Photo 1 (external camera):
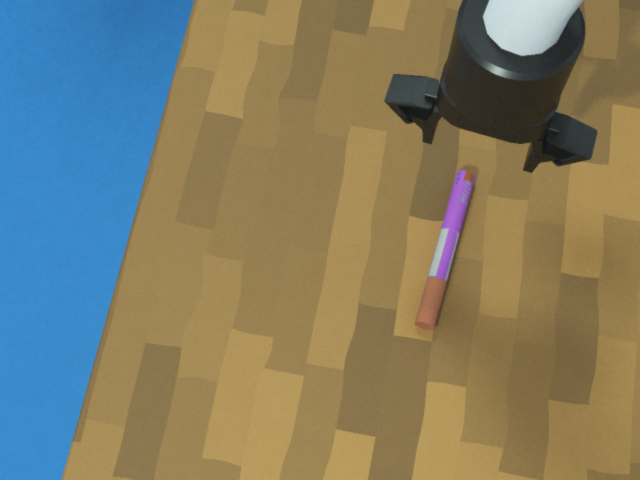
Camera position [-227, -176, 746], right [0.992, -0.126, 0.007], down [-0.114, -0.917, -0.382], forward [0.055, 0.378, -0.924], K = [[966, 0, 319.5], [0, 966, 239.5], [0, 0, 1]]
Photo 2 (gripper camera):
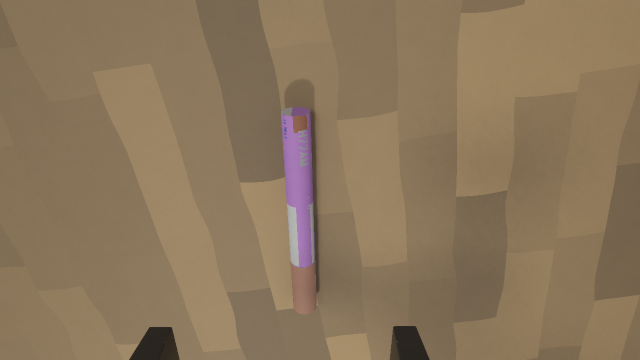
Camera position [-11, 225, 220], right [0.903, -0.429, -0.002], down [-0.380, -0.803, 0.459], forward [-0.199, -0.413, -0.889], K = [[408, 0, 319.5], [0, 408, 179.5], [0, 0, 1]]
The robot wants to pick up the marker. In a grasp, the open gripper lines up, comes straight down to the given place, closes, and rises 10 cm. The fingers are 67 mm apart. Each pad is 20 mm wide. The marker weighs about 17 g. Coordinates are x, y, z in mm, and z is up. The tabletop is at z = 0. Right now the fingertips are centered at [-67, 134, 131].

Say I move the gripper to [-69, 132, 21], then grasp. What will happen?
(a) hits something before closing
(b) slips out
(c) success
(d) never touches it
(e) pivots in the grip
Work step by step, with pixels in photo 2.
Open fingertips: [238, 189] and [358, 189]
Their height above the table: 21 mm
Way in: clear.
Between the pads: nothing. They close 5 mm short of it.
Answer: d

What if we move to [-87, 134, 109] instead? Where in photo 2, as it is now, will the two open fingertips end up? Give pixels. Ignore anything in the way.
[151, 316] and [331, 315]
